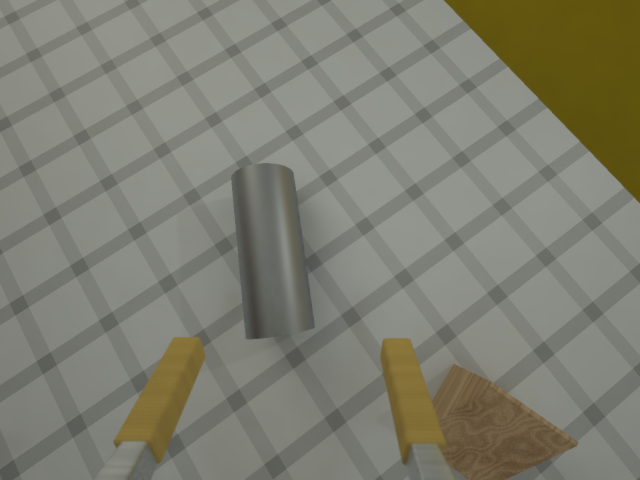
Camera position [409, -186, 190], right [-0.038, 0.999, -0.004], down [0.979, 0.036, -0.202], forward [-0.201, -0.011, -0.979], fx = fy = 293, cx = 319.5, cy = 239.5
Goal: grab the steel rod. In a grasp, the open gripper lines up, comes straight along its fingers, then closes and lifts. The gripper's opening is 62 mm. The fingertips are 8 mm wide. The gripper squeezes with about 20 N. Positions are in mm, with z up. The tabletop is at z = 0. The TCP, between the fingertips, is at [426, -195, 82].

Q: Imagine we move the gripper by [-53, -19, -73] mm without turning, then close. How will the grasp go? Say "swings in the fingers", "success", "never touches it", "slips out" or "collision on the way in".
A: success

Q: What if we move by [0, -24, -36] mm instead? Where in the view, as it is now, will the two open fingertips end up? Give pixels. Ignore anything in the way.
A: [182, 333] and [313, 334]

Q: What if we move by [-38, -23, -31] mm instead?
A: [191, 252] and [320, 252]

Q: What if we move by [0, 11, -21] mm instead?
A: [250, 340] and [397, 341]

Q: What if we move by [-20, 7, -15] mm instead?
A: [241, 290] and [391, 291]
